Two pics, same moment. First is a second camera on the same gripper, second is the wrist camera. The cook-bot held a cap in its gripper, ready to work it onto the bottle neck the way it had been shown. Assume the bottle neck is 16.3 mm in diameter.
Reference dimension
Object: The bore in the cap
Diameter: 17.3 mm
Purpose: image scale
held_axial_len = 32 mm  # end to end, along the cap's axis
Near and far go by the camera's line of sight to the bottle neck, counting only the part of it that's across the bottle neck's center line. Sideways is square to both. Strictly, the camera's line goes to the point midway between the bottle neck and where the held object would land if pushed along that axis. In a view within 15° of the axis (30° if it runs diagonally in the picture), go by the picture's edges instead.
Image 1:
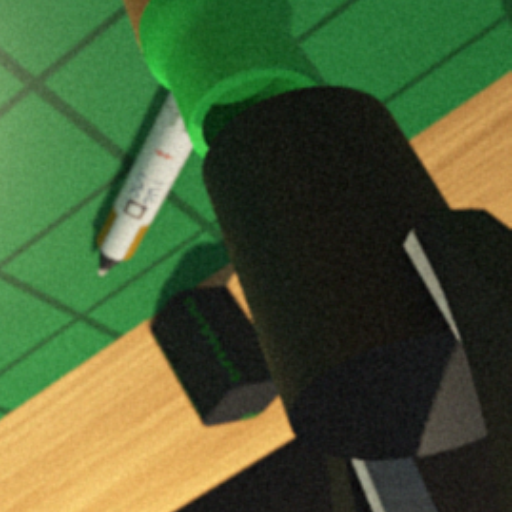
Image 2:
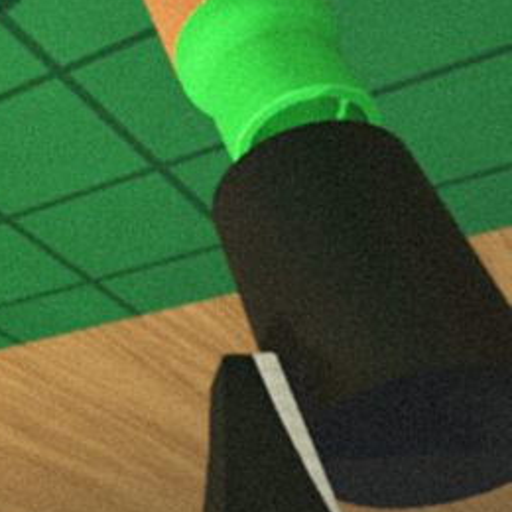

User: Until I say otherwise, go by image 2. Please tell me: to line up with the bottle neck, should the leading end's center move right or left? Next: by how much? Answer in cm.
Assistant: right, 0.24 cm
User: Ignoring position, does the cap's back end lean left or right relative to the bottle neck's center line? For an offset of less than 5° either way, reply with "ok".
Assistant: ok
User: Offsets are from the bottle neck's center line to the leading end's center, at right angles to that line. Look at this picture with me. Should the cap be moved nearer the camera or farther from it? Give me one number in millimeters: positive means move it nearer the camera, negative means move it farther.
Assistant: +2.0 mm
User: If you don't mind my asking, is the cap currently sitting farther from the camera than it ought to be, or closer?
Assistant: farther
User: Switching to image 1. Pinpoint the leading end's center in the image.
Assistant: (296, 155)
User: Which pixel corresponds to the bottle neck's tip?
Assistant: (258, 121)
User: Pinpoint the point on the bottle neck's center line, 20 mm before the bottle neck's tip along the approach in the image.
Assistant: (318, 246)
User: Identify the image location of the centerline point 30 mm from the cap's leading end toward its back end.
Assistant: (406, 384)
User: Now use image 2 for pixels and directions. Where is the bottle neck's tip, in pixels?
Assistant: (308, 143)
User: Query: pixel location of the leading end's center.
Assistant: (310, 194)
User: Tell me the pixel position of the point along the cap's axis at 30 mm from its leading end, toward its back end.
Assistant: (423, 425)
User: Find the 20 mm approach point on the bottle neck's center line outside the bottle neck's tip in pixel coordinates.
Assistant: (381, 272)
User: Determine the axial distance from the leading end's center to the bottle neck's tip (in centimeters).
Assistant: 0.53 cm
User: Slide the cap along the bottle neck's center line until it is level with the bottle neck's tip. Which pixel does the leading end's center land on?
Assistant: (293, 163)
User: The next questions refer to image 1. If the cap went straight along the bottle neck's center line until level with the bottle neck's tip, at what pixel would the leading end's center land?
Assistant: (281, 125)
